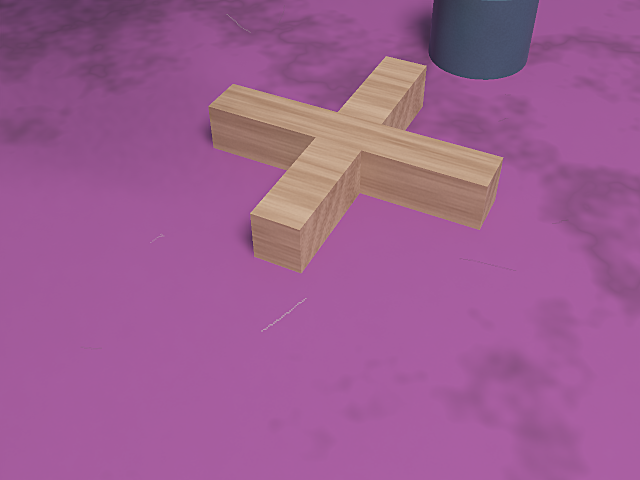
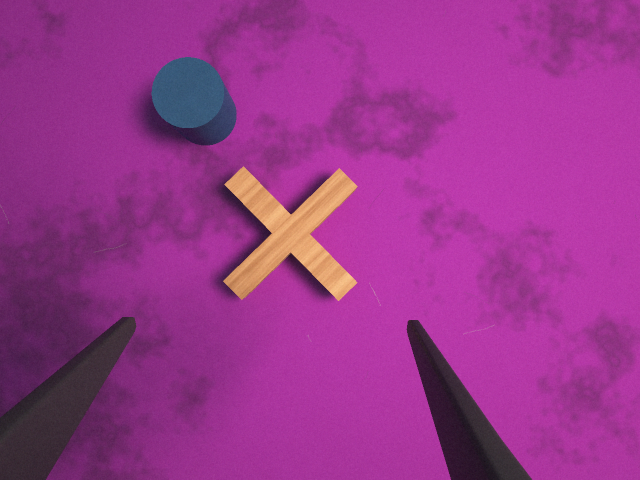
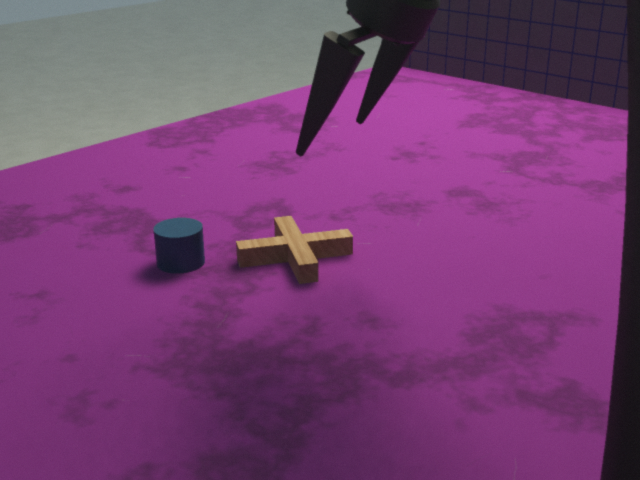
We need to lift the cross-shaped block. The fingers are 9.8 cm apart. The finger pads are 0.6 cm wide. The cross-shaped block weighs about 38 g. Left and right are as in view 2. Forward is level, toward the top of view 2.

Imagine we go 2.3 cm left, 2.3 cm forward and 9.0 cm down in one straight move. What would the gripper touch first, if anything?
Nothing
